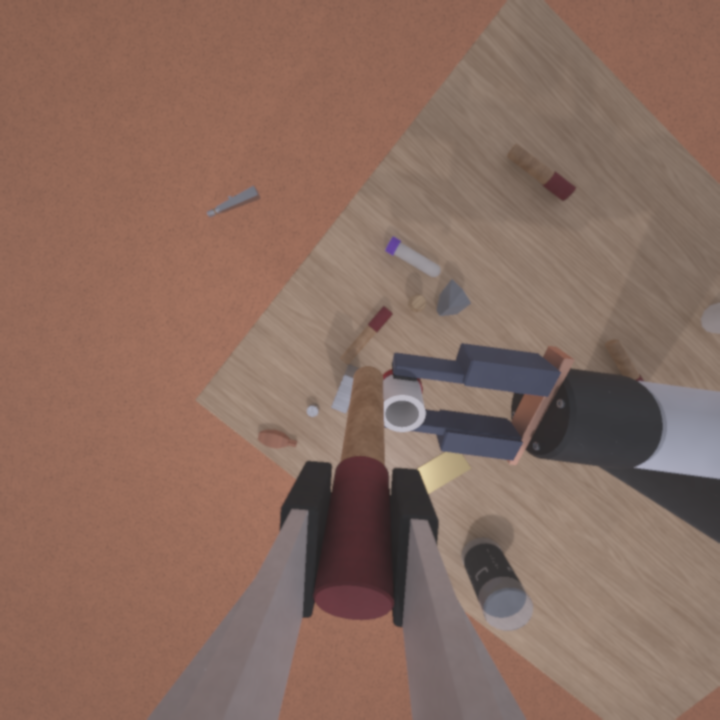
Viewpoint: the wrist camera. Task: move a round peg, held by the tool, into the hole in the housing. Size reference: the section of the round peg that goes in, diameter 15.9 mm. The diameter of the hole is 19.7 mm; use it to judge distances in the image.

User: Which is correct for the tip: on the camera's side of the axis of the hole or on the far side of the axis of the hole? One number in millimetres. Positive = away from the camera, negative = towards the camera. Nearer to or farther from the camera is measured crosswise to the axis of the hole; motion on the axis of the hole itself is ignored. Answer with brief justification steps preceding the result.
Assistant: Tip at [368, 377], hole at [401, 414]
Gap along the axis ≈ 2.7 mm
Pushed straight in, it lands at [368, 374]
Its miss has a component of 39.0 px towards the camera
Scale that way ≈ 1.47 px/mm
Offset = 39.0 / 1.47 = 26.5 mm
So: -26.5
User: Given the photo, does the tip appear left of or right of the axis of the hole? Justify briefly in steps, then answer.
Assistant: Tip at [368, 377], hole at [401, 414]
Gap along the axis ≈ 2.7 mm
Pushed straight in, it lands at [368, 374]
Its miss has a component of 33.3 px left
Scale that way ≈ 1.77 px/mm
Offset = 33.3 / 1.77 = 18.8 mm
So: Left
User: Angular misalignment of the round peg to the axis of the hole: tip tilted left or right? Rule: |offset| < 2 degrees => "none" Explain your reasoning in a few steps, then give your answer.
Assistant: Tip at [368, 377]
50 mm back along its center line: [363, 448]
If it were straight, that would be at [360, 445]
The difference has a component of 2.9 px right
At about 2.65 px/mm, that's 2.9 / 2.65 = 1.1 mm
Its back end leans asin(1.1 / 50) = 1° that way, so its tip points left
So: none
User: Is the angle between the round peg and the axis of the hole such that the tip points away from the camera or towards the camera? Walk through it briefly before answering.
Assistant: If it were straight, the round peg would be seen about 31° from end-on
It's seen about 32° from end-on
Its back end leans 32 - 31 = 1° away from the camera, so its tip points towards the camera
So: Towards
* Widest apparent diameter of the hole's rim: 34 px
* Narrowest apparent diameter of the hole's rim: 27 px
